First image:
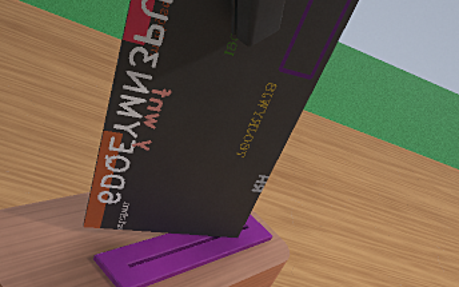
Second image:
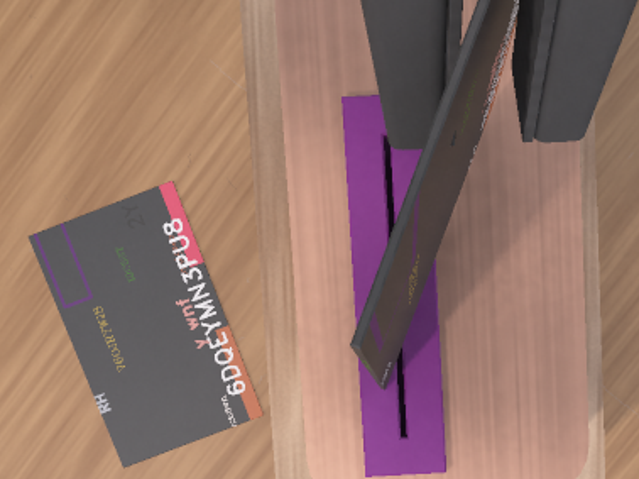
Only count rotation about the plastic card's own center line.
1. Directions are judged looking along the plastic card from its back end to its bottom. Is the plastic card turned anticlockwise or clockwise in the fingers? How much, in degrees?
24° clockwise
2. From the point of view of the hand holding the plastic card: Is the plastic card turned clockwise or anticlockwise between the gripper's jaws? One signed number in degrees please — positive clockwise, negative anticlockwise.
24
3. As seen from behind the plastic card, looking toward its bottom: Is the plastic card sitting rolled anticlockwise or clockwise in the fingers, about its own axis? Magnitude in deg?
24° clockwise
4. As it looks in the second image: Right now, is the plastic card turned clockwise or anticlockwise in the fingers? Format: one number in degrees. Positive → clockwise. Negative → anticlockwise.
24
